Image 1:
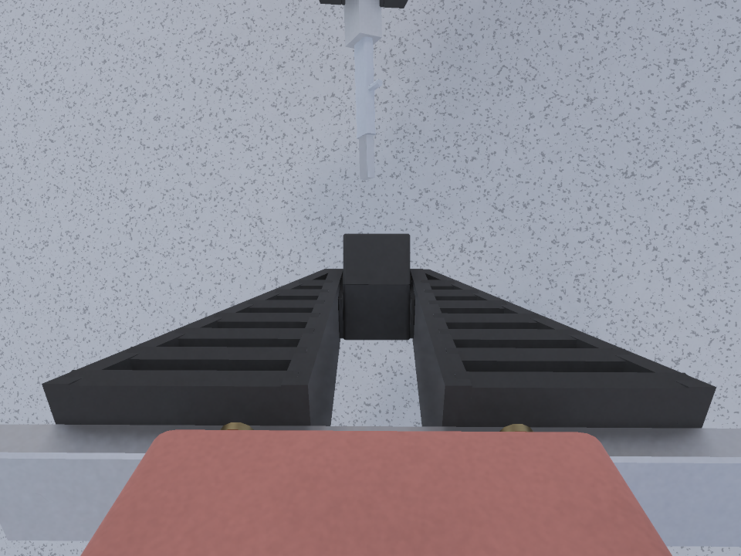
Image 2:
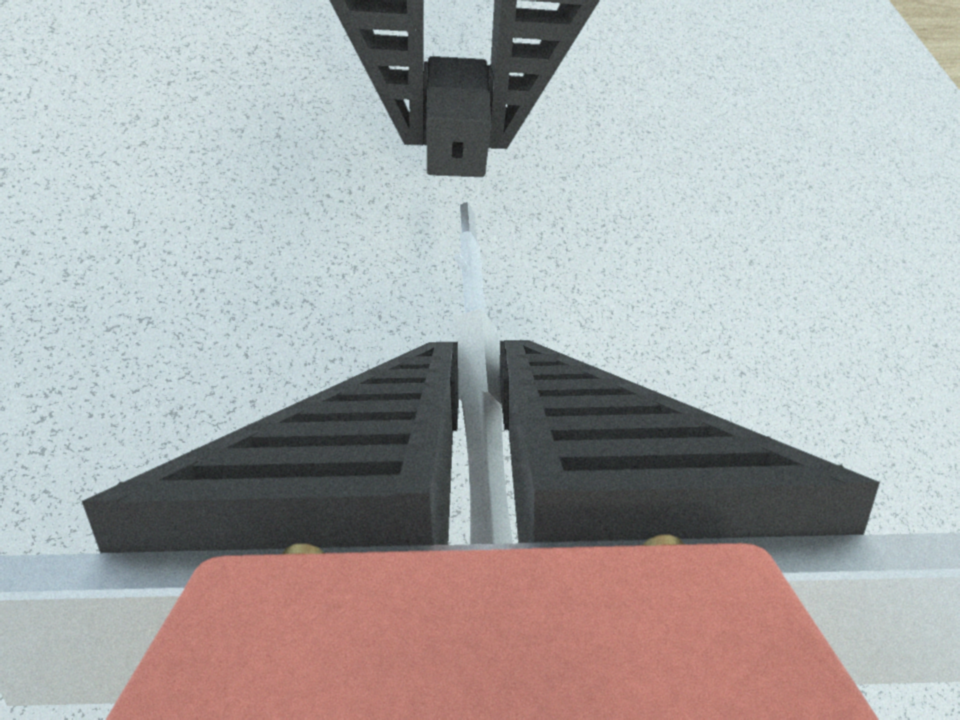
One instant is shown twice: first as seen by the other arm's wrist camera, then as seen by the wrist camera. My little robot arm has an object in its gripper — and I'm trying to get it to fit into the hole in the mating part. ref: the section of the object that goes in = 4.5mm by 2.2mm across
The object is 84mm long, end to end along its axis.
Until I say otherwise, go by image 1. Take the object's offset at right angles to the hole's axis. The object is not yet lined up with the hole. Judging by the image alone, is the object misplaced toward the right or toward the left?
Toward the left
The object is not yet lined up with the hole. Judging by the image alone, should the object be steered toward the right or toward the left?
Toward the right
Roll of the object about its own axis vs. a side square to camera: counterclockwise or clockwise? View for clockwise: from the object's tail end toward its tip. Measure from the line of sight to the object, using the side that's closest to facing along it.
Counterclockwise
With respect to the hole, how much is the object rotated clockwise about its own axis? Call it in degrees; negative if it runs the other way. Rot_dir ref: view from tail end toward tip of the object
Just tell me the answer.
-28.2
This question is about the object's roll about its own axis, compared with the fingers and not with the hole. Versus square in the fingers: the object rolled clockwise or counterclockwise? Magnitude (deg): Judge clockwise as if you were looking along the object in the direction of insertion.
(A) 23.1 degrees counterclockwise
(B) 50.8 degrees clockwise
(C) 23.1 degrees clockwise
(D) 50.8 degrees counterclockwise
A
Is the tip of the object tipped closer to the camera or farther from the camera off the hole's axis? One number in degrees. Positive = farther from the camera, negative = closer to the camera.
+1.5
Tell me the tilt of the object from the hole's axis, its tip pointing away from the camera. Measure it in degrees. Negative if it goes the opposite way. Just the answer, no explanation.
+1.5
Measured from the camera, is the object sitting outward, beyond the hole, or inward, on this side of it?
Outward
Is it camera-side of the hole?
No.
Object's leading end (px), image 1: (367, 178)
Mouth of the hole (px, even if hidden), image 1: (376, 235)
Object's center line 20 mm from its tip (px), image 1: (364, 99)
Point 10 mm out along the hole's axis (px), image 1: (376, 194)
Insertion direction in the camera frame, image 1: [0.00, 1.00, 0.05]
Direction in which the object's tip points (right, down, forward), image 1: [0.03, 1.00, 0.07]
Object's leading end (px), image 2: (467, 208)
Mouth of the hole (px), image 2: (457, 150)
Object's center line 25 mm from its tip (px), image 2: (473, 288)
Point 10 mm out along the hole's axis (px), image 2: (458, 178)
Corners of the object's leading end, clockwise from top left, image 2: (459, 204), (467, 201), (475, 213), (467, 216)
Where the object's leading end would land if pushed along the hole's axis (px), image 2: (466, 166)
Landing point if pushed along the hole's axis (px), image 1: (367, 235)
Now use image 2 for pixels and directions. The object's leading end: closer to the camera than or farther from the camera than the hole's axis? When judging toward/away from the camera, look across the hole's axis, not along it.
Farther
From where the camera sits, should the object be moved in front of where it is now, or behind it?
in front
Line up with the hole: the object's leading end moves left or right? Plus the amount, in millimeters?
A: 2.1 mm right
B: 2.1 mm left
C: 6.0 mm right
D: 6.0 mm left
B
